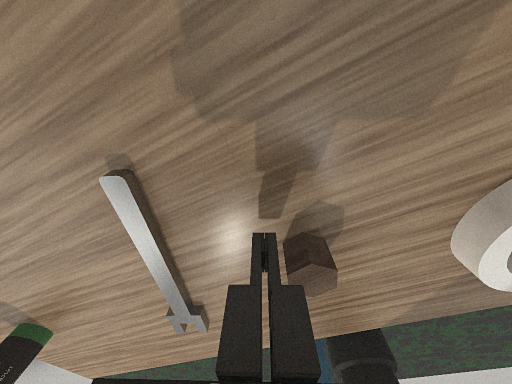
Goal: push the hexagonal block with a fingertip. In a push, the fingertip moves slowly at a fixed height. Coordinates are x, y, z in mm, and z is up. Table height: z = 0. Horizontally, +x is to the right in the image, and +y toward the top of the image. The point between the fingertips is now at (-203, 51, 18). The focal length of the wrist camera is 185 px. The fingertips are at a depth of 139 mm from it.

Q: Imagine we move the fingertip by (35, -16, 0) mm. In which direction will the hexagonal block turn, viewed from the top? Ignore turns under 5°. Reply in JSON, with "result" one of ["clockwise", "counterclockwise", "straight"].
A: {"result": "clockwise"}

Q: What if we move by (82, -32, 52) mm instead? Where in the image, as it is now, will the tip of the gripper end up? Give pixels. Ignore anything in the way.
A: (402, 348)

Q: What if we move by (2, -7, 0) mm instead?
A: (267, 248)

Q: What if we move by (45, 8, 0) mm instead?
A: (327, 235)

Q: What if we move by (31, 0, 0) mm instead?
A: (305, 243)

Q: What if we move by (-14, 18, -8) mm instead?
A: (246, 217)
